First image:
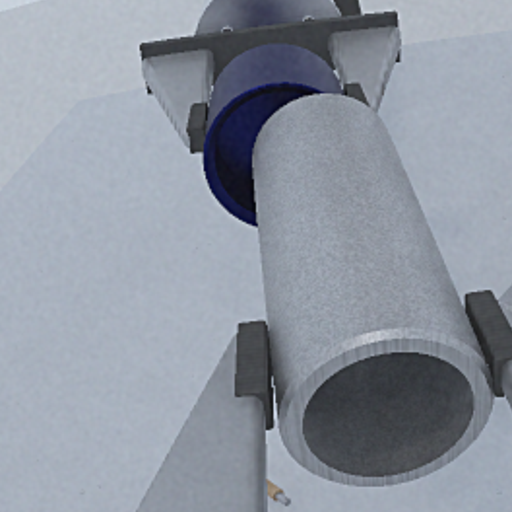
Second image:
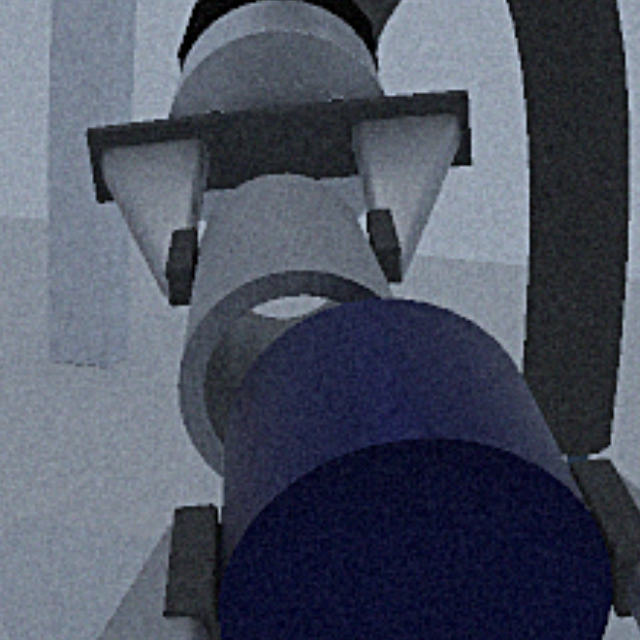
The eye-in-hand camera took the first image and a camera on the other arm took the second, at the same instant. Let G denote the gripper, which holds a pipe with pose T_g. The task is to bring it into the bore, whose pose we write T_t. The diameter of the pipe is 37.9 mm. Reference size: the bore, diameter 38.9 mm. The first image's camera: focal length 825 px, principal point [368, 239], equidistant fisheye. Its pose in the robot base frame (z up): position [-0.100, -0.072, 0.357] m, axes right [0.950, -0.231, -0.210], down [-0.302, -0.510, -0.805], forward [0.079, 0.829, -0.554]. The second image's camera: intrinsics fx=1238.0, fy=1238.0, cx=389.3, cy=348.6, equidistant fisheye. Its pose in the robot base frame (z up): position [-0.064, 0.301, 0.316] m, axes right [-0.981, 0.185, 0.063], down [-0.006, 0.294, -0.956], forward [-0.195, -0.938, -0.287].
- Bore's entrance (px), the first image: [282, 159]
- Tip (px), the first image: [323, 159]
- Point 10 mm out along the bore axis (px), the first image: [284, 173]
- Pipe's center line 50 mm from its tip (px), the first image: [350, 265]
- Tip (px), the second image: [301, 390]
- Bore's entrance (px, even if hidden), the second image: [381, 444]
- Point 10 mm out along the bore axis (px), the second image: [375, 415]
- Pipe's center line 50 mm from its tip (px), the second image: [289, 307]
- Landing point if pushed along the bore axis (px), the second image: [304, 428]
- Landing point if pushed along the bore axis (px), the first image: [319, 141]
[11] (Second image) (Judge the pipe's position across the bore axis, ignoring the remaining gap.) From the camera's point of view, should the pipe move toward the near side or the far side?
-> Toward the far side.
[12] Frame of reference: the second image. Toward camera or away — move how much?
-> 4 mm away from the camera.
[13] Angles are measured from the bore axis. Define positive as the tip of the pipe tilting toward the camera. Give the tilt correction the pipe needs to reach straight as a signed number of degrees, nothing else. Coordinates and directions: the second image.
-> -5
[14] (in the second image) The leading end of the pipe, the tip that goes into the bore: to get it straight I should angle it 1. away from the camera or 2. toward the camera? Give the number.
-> 1
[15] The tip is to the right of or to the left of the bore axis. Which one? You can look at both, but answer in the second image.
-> Left
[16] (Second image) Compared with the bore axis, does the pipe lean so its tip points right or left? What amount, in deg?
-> Right, 1 degree
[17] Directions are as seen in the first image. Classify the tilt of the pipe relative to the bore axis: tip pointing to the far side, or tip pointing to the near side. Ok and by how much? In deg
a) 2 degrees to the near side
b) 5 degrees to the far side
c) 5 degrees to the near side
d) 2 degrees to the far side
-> c
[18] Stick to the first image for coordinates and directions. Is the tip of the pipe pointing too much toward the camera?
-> Yes
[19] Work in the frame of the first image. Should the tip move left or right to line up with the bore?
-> Left
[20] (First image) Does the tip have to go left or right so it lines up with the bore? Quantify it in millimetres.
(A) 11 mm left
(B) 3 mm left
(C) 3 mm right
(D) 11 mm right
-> A
